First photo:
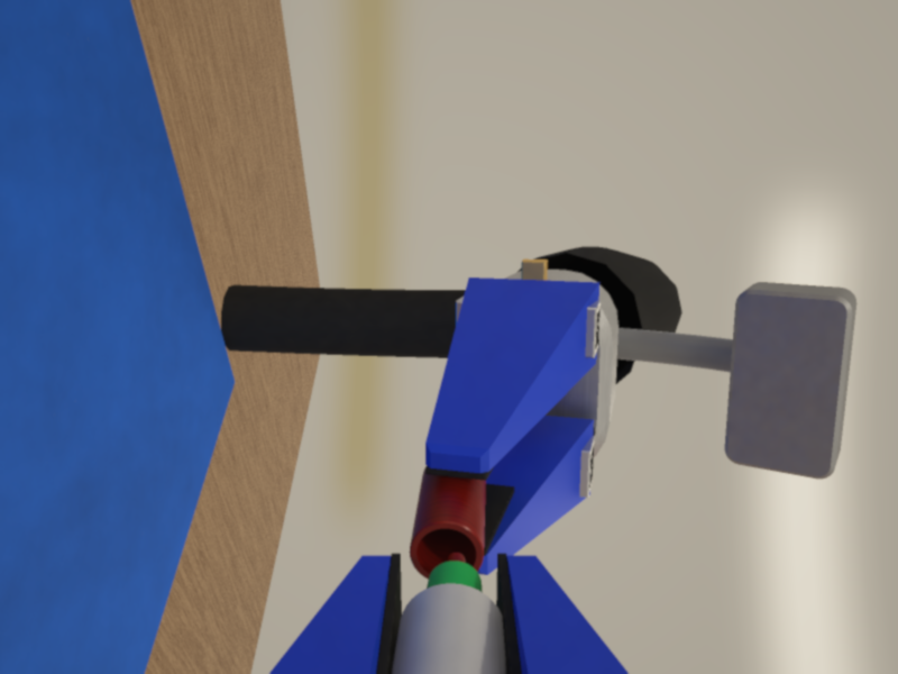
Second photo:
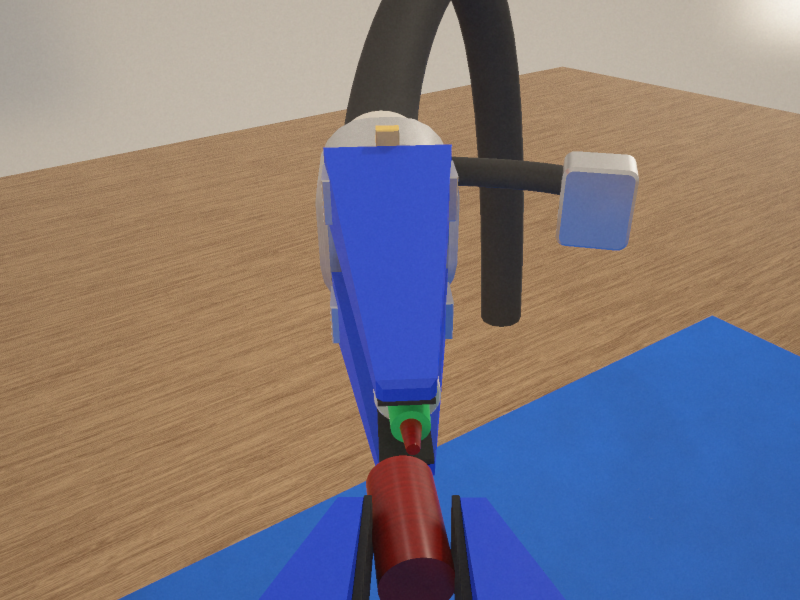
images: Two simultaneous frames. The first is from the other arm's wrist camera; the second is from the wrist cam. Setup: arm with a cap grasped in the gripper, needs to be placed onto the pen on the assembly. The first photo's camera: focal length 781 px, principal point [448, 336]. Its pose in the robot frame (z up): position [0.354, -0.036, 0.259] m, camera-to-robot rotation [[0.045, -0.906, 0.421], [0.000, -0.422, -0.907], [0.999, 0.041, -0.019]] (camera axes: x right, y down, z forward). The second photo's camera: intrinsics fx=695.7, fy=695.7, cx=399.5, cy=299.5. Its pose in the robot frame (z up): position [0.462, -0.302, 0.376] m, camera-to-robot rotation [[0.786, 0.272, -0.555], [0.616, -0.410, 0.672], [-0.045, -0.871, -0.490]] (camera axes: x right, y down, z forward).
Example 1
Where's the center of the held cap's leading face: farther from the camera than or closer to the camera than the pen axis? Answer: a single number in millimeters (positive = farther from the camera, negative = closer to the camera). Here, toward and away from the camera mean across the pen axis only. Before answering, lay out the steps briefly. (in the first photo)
The first photo: leading end at [446, 554], pen at [456, 560]
The second photo: leading end at [399, 481], pen at [413, 449]
Let g be the gap along the axis, d the offset away from the first photo's camera, and s the offset to the right in the first photo
s ≈ -2.2 mm
In the first photo it looks 1.1 mm out along the axis: 0.53 g - 0.85 d - 0.01 s = 1.1
In the second photo it looks 7.0 mm out along the axis: 0.65 g - 0.01 d - 0.76 s = 7.0
Solving: g = 8.3 mm, d = 3.9 mm
=> 3.9

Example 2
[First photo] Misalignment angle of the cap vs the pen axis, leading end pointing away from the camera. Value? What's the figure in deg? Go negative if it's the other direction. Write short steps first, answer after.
Leading end at [446, 554]
30 mm back along its center line: [453, 482]
If it were straight, that would be at [451, 489]
The difference has a component of 7.3 px closer to the camera
At about 3.61 px/mm, that's 7.3 / 3.61 = 2.0 mm
Its back end leans asin(2.0 / 30) = 4° that way, so its leading end points farther from the camera
=> 4
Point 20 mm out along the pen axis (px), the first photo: [459, 511]
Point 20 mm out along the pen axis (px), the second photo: [419, 509]
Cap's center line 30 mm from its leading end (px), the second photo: [417, 584]
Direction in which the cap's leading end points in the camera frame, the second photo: [-0.12, -0.46, 0.88]
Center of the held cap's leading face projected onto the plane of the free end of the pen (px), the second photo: [397, 457]
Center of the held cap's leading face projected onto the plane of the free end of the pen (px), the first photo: [444, 576]

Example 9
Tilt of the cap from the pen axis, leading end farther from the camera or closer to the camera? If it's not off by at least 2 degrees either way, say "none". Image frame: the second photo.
none

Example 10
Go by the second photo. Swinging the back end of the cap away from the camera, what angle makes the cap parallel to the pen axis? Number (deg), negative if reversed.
1

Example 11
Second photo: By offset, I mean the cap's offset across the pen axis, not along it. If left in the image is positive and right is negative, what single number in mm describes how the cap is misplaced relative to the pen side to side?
+4.0 mm

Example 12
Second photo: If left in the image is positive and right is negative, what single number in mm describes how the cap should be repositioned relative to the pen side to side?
-4.0 mm

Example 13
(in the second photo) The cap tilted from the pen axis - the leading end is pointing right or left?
Left
